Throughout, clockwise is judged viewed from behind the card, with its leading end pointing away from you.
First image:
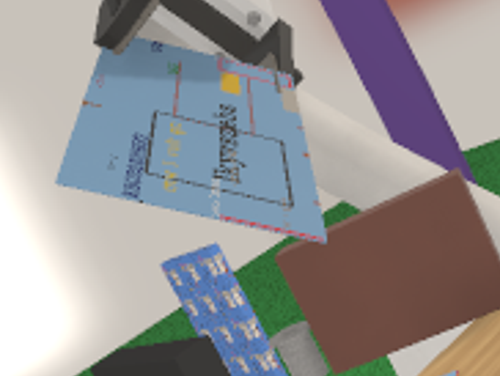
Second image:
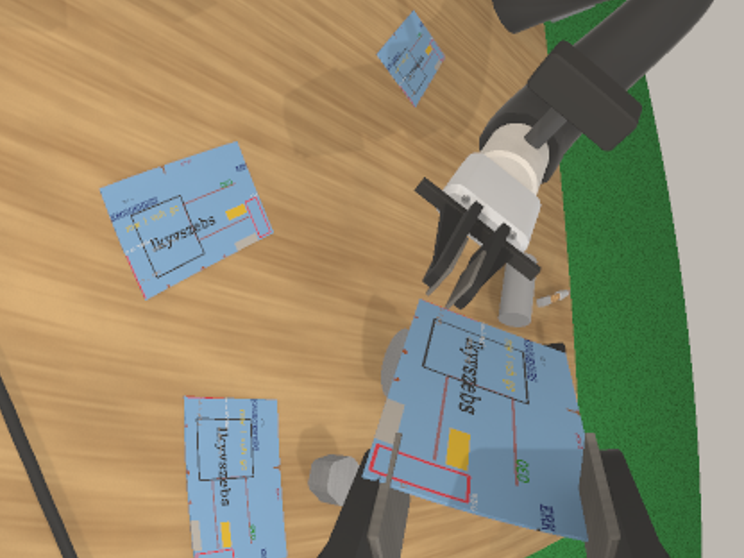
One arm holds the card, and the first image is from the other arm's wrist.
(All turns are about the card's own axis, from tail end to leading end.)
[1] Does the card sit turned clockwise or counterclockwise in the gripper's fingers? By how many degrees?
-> clockwise, 23°

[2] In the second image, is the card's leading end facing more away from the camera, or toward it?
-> away

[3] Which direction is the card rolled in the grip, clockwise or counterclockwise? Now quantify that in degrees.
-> clockwise, 23°
